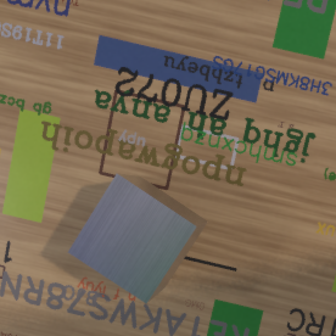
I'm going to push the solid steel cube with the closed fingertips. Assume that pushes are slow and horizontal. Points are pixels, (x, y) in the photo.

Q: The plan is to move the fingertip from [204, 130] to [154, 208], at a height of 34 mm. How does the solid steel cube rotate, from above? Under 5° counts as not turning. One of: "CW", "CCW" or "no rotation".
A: no rotation

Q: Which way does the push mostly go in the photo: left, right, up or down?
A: down
